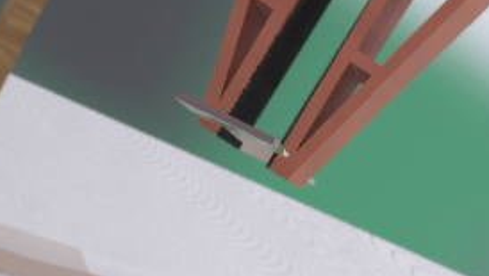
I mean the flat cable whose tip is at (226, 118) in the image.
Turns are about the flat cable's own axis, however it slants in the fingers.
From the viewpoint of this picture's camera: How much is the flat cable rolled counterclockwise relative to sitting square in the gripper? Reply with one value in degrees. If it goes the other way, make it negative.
7

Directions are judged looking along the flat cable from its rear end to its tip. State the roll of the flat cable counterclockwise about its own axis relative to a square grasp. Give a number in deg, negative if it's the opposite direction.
-7

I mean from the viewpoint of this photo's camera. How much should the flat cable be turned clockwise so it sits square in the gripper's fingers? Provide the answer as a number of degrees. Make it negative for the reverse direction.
7

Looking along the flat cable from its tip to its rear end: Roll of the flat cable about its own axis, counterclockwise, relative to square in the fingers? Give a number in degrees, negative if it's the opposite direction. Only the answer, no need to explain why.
7
